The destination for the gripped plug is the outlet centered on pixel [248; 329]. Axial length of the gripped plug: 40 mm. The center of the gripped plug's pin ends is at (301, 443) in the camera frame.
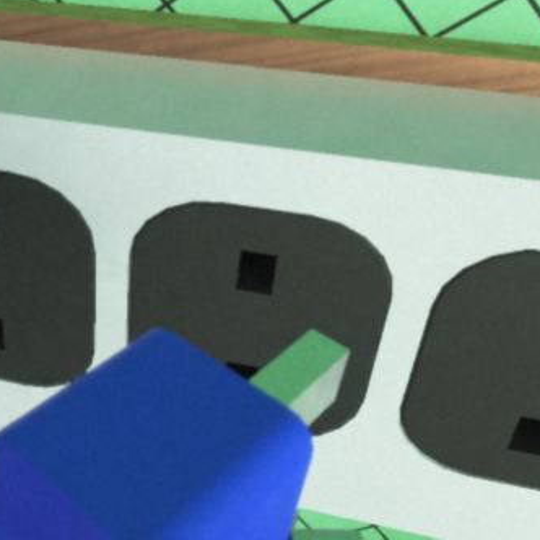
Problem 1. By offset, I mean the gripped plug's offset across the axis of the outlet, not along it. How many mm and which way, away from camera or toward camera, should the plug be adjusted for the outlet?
16 mm away from the camera.

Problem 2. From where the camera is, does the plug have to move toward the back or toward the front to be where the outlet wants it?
back

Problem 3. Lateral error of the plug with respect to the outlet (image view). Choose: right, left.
Right

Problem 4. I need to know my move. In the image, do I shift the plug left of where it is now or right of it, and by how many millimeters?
Left of it, 7 mm

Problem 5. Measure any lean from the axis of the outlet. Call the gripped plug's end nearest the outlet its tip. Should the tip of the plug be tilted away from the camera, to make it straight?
No

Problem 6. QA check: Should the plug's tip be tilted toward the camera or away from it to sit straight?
The tip should be tilted 12° toward the camera.

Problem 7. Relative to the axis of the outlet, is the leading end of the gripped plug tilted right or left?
right

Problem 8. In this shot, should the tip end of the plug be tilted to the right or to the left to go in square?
It should be tilted to the left.

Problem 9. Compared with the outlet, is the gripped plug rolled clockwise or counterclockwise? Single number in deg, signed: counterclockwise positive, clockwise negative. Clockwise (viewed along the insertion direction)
-2
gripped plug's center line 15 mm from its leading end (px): (217, 527)
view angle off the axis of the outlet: 45 degrees
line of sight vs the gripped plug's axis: 46 degrees

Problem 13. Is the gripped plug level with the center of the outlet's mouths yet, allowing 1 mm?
no
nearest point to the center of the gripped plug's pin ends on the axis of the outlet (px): (224, 521)
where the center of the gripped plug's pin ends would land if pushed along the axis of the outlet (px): (309, 251)
